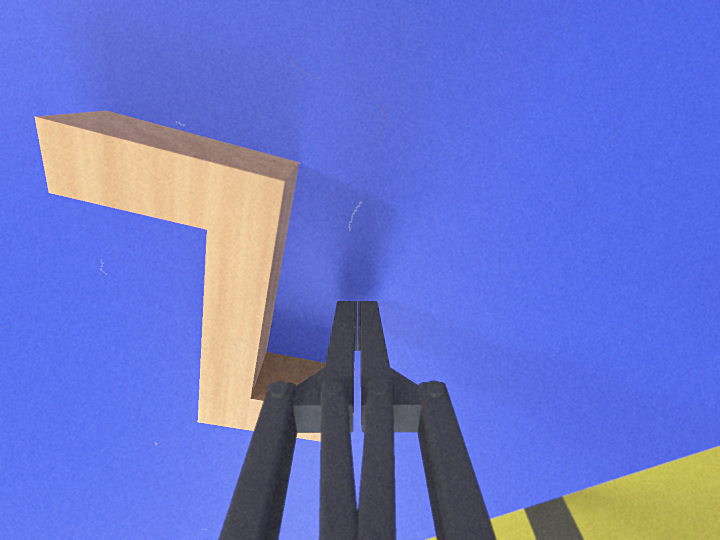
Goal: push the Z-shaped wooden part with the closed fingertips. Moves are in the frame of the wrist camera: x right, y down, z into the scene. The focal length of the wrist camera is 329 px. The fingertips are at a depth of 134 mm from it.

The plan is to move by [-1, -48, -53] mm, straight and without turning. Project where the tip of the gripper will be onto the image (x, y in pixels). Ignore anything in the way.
[352, 147]

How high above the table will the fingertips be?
30 mm

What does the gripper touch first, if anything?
Nothing

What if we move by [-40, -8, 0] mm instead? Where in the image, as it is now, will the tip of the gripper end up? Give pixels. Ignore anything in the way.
[258, 291]
